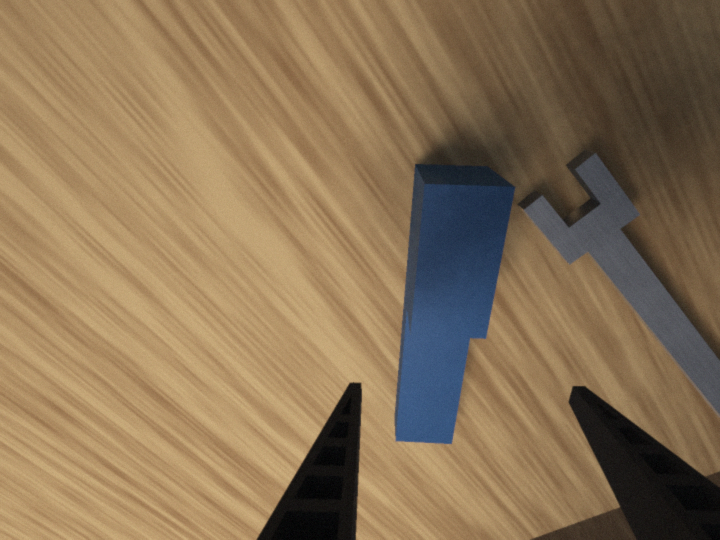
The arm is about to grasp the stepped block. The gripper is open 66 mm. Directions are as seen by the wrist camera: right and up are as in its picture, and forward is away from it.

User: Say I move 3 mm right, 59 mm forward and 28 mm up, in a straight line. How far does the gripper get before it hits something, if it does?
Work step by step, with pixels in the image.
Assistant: Path of the gripper's tip: (464, 392) to (437, 294)
Height above the table: 76 mm to 11 mm
Nothing is in the way.
Answer: All the way

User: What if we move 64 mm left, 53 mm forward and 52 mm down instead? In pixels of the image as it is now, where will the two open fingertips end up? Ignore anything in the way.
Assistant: (220, 469) and (364, 472)

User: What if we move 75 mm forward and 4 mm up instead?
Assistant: (361, 337) and (491, 339)
